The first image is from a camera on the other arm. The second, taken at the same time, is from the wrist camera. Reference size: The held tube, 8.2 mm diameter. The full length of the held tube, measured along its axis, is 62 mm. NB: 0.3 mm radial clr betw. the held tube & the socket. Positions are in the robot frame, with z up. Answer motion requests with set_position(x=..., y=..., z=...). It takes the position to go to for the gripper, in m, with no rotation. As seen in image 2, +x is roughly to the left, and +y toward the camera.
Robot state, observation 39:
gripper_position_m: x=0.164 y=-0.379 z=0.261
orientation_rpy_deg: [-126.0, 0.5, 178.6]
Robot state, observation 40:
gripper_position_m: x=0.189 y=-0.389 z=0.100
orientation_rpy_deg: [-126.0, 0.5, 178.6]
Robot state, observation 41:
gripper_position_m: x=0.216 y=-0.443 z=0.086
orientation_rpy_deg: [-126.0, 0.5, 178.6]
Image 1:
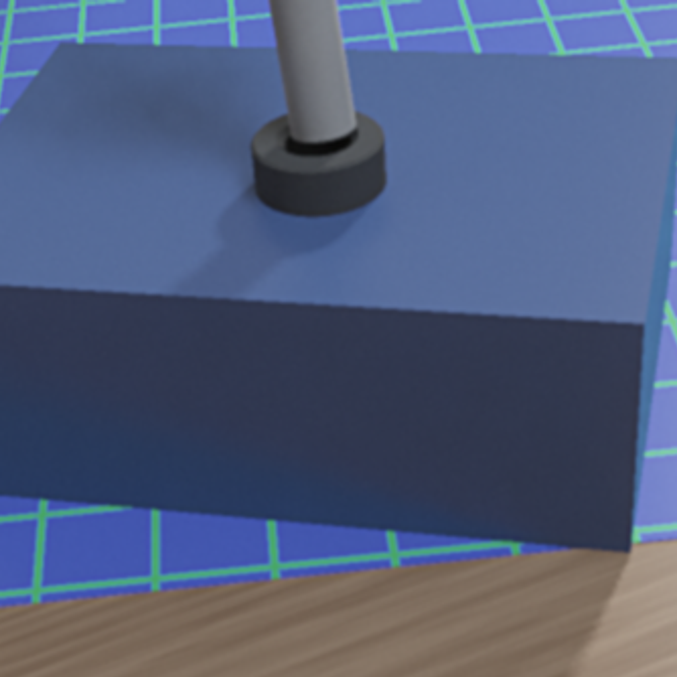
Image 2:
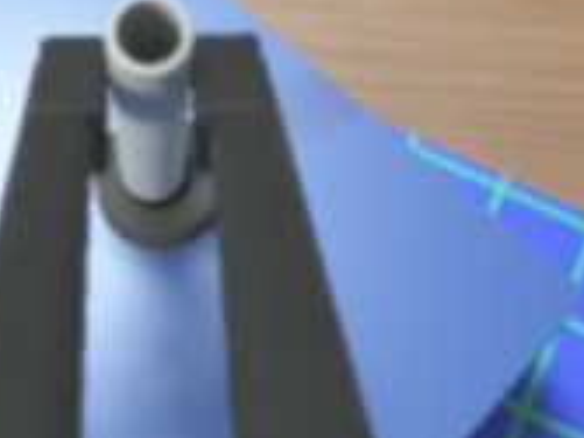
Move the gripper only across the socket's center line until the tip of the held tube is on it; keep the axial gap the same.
set_position(x=0.215, y=-0.443, z=0.086)
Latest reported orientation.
[-126.0, 0.5, 178.6]
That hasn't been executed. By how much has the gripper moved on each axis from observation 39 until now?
x=0.052 y=-0.064 z=-0.175
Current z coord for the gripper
0.086 m
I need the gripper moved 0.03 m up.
set_position(x=0.216, y=-0.443, z=0.116)
